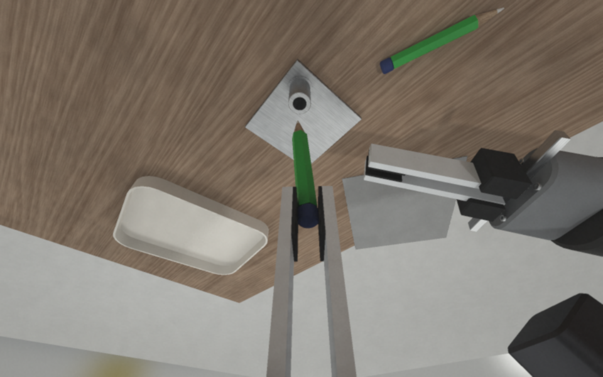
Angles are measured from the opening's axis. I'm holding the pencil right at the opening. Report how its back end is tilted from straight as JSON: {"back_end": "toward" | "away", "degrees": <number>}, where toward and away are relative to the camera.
{"back_end": "away", "degrees": 4}

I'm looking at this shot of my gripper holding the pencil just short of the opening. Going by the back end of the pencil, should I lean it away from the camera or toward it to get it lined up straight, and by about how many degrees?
Toward the camera, 4°

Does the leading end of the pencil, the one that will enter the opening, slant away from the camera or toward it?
toward

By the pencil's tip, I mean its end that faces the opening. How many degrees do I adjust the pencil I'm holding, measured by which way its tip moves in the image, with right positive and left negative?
4°

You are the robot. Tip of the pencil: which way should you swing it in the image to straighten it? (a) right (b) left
a

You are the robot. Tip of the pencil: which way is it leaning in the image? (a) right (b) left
b
